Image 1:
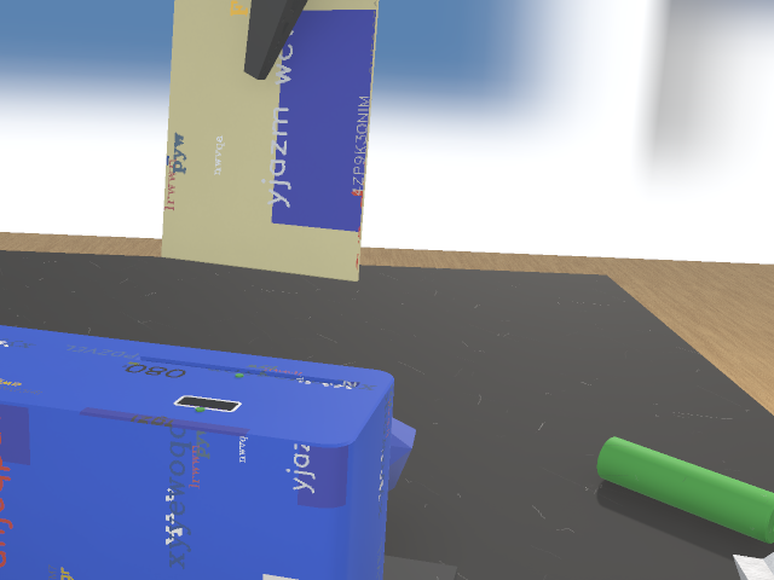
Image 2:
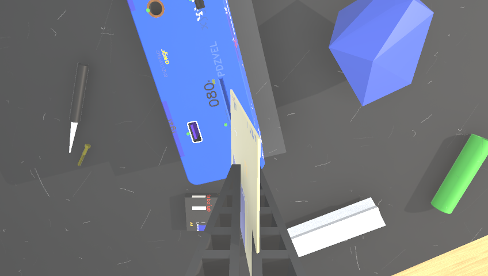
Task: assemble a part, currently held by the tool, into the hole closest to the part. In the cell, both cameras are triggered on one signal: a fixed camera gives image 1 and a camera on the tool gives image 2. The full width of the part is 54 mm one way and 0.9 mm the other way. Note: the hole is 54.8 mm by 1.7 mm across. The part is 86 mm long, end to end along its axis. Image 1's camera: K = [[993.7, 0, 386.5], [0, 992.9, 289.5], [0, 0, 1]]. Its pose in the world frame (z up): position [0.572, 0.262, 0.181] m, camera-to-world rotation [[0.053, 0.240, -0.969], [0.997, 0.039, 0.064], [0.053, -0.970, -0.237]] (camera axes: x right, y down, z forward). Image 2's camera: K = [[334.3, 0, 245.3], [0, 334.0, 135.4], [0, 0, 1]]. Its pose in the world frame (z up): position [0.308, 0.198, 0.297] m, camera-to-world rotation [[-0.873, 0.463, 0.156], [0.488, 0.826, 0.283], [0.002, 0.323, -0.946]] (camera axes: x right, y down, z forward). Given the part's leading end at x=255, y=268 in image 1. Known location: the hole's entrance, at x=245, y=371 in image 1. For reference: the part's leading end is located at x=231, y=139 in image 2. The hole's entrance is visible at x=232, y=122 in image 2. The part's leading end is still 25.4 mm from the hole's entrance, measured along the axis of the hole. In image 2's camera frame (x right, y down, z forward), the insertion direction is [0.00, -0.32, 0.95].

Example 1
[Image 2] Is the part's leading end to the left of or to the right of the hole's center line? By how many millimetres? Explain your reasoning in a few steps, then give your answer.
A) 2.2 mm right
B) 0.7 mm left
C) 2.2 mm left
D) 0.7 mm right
Tip at x=231, y=139, hole at x=232, y=122
Gap along the axis ≈ 25.4 mm
Pushed straight in, it lands at x=233, y=125
Its miss has a component of 1.1 px right
Scale that way ≈ 1.65 px/mm
Offset = 1.1 / 1.65 = 0.7 mm
So: D
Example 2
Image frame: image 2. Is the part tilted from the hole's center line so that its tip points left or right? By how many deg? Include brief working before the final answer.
Tip at x=231, y=139
50 mm back along its center line: x=243, y=177
If it were straight, that would be at x=227, y=182
The difference has a component of 15.4 px right
At about 2.55 px/mm, that's 15.4 / 2.55 = 6.0 mm
Its back end leans asin(6.0 / 50) = 7° that way, so its tip points left
So: Left, 7°
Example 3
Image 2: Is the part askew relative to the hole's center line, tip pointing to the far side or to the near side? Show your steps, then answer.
Tip at x=231, y=139
50 mm back along its center line: x=243, y=177
If it were straight, that would be at x=227, y=182
The difference has a component of 5.9 px to the near side
At about 2.3 px/mm, that's 5.9 / 2.3 = 2.6 mm
Its back end leans asin(2.6 / 50) = 3° that way, so its tip points to the far side
So: Far side
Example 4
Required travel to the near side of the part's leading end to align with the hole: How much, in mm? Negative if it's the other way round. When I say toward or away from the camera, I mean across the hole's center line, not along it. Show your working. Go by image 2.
Image 2: tip at x=231, y=139, hole at x=232, y=122
Image 1: tip at x=255, y=268, hole at x=245, y=371
Let g be the gap along the axis, d the offset away from image 2's camera, and s the offset to the right in image 2
s ≈ 0.7 mm
In image 2 it looks 8.9 mm out along the axis: 0.29 g + 0.96 d - 0.01 s = 8.9
In image 1 it looks 23.9 mm out along the axis: 0.95 g - 0.21 d + 0.24 s = 23.9
Solving: g = 25.3 mm, d = 1.6 mm
So: 1.6
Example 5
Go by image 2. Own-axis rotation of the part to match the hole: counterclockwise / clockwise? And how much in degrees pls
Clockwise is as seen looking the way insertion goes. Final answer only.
Counterclockwise, 14°
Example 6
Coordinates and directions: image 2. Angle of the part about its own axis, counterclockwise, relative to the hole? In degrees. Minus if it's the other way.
-14
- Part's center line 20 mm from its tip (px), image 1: x=260, y=183
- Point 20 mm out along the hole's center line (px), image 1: x=247, y=290
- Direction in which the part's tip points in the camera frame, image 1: [-0.08, 0.99, 0.11]
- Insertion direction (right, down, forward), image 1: [-0.05, 0.97, 0.24]
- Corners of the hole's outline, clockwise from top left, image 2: x=219, y=80, x=222, y=79, x=244, y=162, x=242, y=162
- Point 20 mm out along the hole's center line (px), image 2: x=231, y=133
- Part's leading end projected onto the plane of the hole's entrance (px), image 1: x=252, y=371
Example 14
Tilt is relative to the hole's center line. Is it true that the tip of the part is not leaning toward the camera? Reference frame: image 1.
No
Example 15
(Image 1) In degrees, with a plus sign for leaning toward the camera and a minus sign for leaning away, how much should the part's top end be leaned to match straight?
+7°
